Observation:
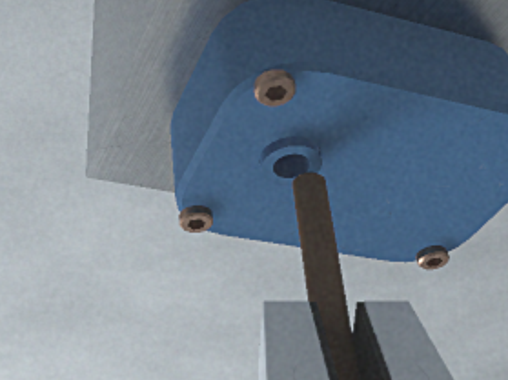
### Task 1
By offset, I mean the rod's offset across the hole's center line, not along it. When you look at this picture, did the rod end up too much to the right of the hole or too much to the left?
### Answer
right
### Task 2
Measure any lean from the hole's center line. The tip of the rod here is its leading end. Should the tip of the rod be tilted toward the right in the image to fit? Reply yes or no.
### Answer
no
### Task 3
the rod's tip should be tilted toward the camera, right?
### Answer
no
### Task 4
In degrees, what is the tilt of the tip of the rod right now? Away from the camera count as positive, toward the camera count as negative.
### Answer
-6°
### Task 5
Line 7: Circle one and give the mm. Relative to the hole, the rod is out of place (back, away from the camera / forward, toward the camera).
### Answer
Back, away from the camera, 1.7 mm
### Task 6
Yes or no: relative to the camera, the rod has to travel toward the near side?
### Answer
Yes
